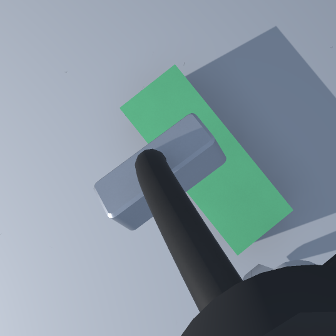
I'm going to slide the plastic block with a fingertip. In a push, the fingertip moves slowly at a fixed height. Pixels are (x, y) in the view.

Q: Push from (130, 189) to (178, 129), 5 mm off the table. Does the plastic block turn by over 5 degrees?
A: Yes.
